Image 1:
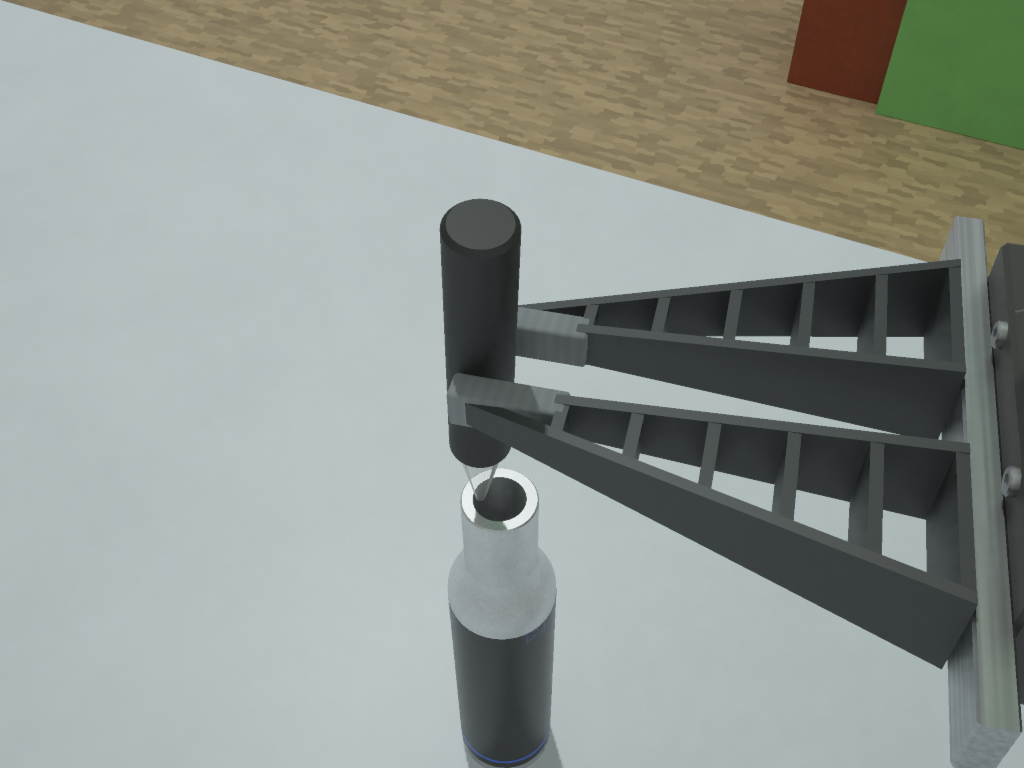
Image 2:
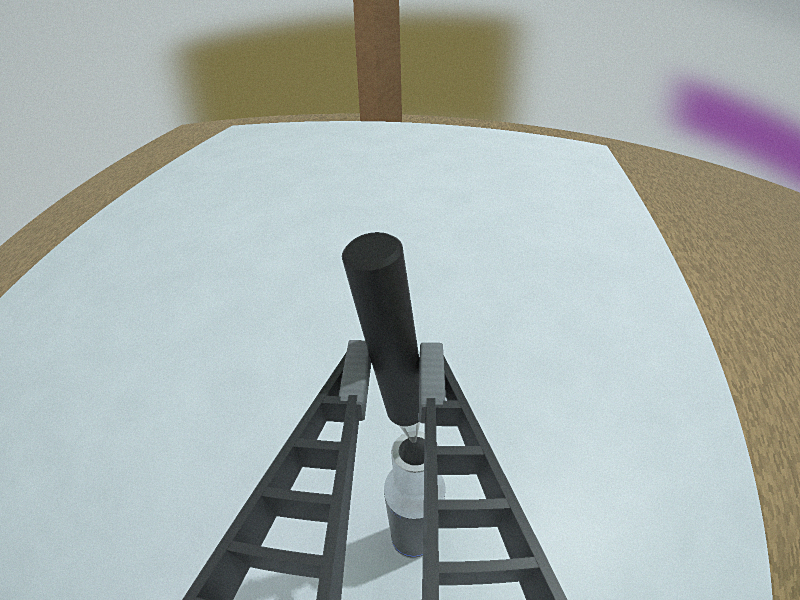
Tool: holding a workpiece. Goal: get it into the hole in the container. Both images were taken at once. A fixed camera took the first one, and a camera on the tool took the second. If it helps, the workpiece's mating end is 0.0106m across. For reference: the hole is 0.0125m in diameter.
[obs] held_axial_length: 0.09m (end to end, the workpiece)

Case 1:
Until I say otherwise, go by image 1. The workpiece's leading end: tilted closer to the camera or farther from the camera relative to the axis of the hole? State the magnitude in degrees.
6 degrees farther
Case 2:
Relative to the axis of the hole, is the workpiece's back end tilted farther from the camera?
No
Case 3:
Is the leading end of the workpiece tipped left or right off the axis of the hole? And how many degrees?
2 degrees left
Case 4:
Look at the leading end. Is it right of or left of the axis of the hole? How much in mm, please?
4.4 mm left
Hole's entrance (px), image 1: (499, 498)
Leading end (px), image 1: (480, 496)
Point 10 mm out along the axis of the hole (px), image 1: (498, 472)
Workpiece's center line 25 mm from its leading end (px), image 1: (480, 438)
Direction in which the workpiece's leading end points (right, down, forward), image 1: [-0.02, 0.58, 0.82]
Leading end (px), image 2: (413, 440)
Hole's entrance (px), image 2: (415, 450)
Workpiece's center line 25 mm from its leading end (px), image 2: (406, 407)
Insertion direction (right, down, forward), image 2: [0.02, 0.76, 0.65]
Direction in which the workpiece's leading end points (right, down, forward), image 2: [0.13, 0.72, 0.68]
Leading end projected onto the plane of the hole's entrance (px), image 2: (413, 440)
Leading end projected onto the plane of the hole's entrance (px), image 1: (480, 497)
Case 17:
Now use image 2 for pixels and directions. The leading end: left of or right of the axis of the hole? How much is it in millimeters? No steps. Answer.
0.7 mm left
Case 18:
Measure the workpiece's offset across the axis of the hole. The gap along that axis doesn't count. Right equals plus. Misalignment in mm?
-0.7 mm
